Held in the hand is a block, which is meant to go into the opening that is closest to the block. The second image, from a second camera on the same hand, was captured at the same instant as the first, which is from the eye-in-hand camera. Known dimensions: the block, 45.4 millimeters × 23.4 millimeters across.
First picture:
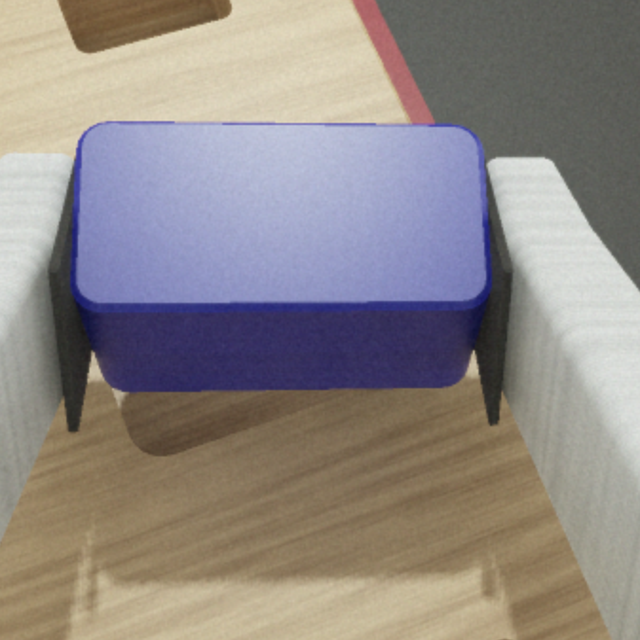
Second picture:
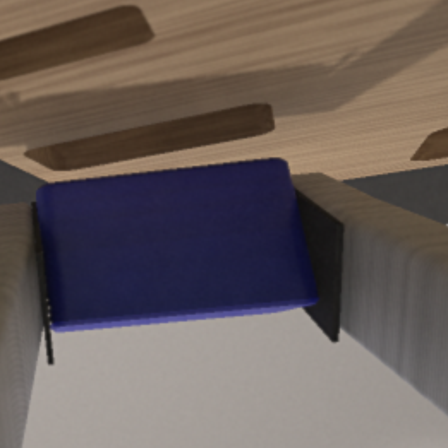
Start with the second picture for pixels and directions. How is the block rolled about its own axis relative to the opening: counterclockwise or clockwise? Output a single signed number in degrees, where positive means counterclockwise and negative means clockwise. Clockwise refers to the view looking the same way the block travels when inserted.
-20

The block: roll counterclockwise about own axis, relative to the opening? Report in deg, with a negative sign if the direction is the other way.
-20
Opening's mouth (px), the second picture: (147, 142)
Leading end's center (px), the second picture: (152, 185)
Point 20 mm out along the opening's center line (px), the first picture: (280, 251)
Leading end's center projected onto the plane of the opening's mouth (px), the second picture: (145, 140)
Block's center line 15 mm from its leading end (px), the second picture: (164, 261)
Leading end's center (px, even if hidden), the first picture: (286, 306)

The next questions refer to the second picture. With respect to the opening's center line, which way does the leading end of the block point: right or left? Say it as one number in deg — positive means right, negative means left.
-1

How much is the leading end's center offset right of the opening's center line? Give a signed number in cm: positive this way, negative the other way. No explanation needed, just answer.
-0.03

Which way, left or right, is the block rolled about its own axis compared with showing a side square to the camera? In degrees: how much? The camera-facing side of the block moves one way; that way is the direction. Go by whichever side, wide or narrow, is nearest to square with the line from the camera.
10° right
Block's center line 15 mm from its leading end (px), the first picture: (285, 254)
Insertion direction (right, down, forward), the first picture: [-0.12, 0.41, 0.90]
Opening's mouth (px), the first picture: (281, 325)
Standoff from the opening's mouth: 0.94 cm
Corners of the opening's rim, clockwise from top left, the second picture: (16, 152), (271, 99), (276, 132), (57, 173)

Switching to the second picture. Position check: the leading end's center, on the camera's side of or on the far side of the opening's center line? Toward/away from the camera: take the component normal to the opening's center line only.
Camera's side

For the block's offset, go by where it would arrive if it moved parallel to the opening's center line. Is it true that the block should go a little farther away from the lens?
Yes
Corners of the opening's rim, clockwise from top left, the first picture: (79, 301), (408, 199), (479, 348), (140, 466)

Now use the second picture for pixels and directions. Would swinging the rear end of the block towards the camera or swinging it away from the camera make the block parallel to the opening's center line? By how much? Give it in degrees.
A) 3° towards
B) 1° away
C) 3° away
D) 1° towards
C

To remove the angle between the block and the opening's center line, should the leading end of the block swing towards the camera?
Yes
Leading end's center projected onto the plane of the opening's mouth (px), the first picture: (287, 338)

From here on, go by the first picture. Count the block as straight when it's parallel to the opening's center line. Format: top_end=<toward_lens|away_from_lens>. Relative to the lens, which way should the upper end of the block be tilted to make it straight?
top_end=away_from_lens

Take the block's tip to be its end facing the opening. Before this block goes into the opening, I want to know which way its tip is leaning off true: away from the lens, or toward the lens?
Away from the lens
